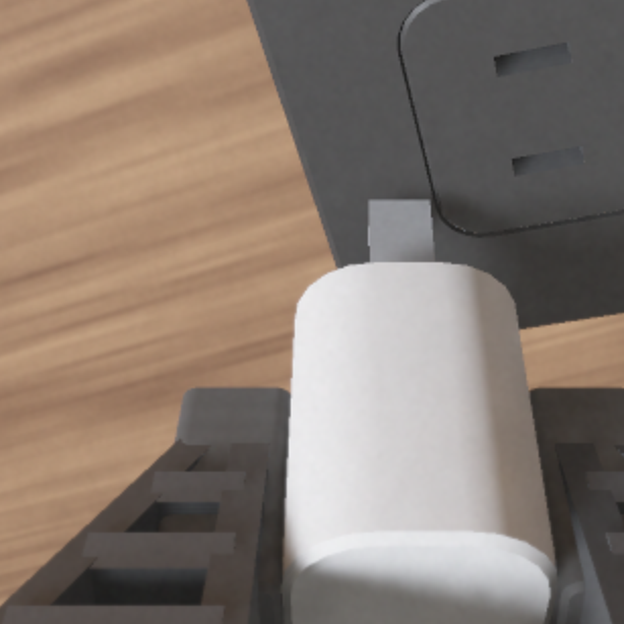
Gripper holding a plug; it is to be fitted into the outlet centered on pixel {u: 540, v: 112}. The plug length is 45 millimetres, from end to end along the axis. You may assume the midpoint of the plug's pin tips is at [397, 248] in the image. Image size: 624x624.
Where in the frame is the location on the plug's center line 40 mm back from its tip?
[413, 586]
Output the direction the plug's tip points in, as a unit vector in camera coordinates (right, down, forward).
[0.00, -0.66, 0.75]
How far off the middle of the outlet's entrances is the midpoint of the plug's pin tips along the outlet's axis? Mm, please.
2 mm
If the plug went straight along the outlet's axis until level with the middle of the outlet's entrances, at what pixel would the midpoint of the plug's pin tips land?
[396, 234]
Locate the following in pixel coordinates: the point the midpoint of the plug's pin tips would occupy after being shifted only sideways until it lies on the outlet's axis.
[543, 126]
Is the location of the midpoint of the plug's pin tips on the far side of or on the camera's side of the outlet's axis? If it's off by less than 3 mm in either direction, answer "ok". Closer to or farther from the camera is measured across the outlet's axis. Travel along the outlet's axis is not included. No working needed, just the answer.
Far side
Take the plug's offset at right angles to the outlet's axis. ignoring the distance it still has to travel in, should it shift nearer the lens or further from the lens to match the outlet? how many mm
nearer the lens, 14 mm
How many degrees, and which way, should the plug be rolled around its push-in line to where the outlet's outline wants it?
13° counterclockwise.
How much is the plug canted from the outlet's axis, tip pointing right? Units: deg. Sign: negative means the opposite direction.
0
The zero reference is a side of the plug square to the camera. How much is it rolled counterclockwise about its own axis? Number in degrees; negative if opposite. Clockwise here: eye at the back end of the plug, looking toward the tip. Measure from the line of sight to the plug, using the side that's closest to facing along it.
-4
